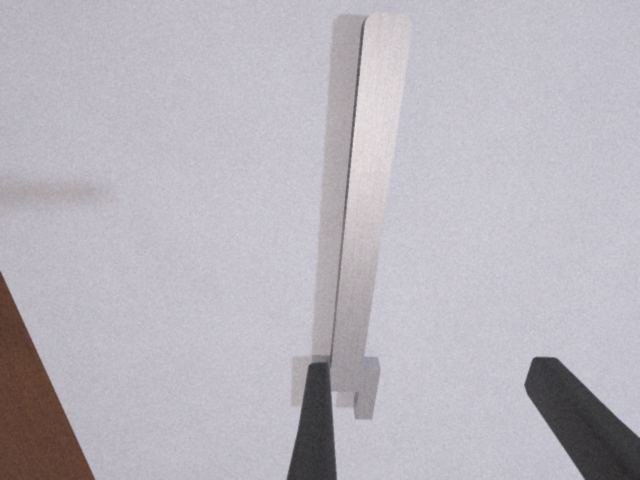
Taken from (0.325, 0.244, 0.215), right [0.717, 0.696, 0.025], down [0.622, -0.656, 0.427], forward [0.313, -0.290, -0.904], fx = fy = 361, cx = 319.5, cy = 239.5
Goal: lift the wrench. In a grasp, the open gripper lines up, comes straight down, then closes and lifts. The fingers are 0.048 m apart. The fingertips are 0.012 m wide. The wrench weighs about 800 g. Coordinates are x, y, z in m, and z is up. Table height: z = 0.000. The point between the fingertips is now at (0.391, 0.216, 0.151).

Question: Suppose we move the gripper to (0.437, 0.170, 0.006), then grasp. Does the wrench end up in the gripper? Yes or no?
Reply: Yes

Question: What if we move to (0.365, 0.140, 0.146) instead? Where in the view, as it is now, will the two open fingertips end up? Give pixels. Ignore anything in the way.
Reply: (77, 461) and (244, 456)

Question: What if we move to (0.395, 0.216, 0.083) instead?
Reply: (327, 254) and (443, 252)

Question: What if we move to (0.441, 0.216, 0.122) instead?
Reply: (423, 383) and (557, 380)
